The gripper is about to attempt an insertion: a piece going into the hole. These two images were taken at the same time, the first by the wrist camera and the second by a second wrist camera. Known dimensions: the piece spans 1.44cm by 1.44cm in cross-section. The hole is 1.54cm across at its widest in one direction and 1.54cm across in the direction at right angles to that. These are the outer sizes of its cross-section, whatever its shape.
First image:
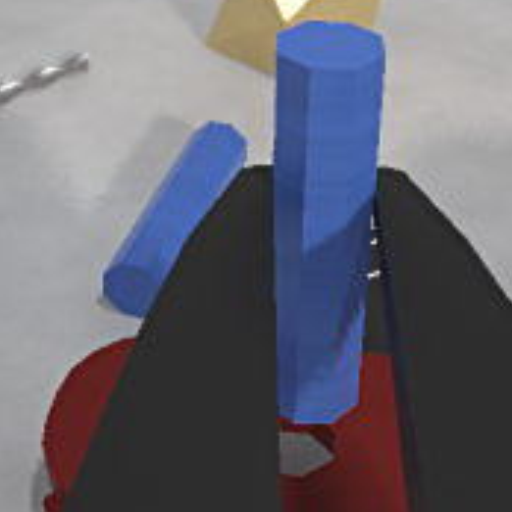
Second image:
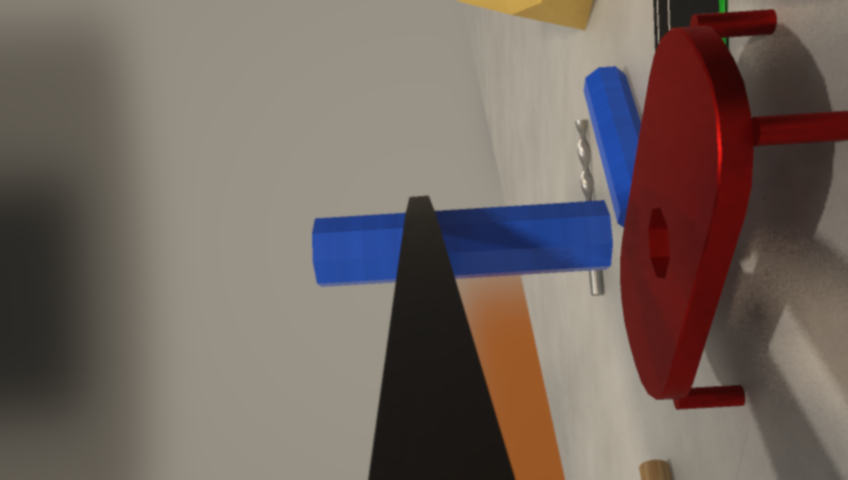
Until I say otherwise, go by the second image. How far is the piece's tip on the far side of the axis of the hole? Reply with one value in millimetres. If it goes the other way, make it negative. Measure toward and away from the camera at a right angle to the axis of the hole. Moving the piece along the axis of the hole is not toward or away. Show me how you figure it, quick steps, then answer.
The second image: leading end at [605, 235], hole at [658, 243]
The first image: leading end at [311, 392], hole at [288, 441]
Let g be the gap along the axis, d the offset away from the second image's camera, and s the offset downward in the second image
s ≈ -2.4 mm
In the second image it looks 11.0 mm out along the axis: 0.96 g + 0.27 d = 11.0
In the first image it looks 3.3 mm across the axis (right is positive): -0.63 d - 0.77 s = 3.3
Solving: g = 12.1 mm, d = -2.3 mm
Answer: -2.3

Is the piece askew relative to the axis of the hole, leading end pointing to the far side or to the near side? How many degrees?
1 deg to the near side

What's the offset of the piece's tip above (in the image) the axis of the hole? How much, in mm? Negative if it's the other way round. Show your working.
Leading end at [605, 235], hole at [658, 243]
Gap along the axis ≈ 12.0 mm
Pushed straight in, it lands at [660, 231]
Its miss has a component of 11.1 px toward the top of the picture
Scale that way ≈ 4.58 px/mm
Offset = 11.1 / 4.58 = 2.4 mm
Answer: 2.4
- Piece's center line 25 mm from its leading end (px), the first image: [318, 270]
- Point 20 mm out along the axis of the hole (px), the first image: [292, 354]
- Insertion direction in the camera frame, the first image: [-0.05, 0.84, 0.55]
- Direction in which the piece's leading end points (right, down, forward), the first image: [-0.05, 0.84, 0.54]
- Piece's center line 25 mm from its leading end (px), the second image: [489, 242]
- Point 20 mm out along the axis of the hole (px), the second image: [567, 248]
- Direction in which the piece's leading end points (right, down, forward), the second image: [1.00, -0.06, -0.03]
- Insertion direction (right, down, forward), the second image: [1.00, -0.06, -0.02]
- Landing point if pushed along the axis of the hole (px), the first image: [308, 443]

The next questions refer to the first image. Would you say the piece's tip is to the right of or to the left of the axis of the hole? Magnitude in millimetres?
3.3 mm right

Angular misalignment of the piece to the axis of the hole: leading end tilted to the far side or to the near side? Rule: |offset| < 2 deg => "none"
none
